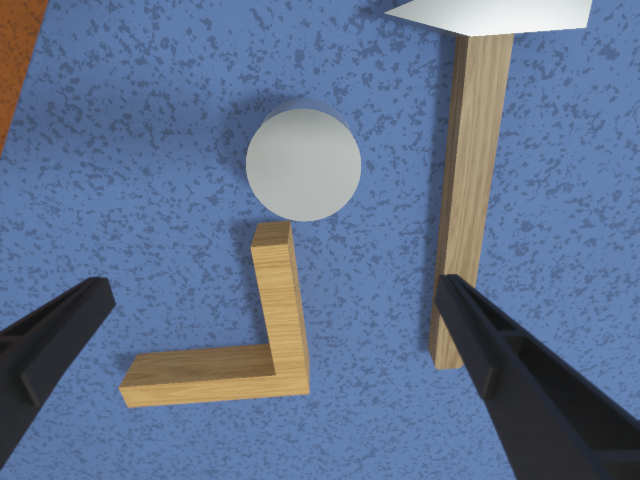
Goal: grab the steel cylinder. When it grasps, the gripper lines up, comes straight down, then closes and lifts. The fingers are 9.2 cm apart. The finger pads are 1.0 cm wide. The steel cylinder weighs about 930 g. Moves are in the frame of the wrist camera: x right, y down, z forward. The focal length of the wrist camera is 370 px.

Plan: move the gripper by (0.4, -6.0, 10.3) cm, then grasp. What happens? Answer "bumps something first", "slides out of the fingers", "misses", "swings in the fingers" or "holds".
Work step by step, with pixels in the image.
Open fingertips: (223, 158) and (386, 158)
Their height above the table: 2.5 cm
Way in: clear.
The fingers overlap it by 1.7 cm from their tips.
Width at the pads: 6.0 cm
Once gripped, the pads press on it head-on.
Weight: about 930 g
Center of mass: (304, 158), 0.1 cm horizontally from the middle of where it's gripped
The pads can hold that.
Answer: holds

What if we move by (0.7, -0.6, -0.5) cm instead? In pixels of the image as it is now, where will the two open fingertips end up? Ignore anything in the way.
(130, 269) and (468, 266)

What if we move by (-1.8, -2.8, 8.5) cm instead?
(170, 213) and (349, 212)

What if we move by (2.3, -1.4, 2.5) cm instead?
(219, 242) and (480, 240)

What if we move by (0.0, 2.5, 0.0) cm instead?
(113, 378) and (436, 374)

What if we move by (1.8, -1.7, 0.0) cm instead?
(176, 230) and (498, 228)

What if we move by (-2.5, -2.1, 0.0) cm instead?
(24, 215) and (348, 214)

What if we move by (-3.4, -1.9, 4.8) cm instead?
(94, 228) and (318, 226)

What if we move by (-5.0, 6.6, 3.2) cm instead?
(26, 456) and (275, 452)
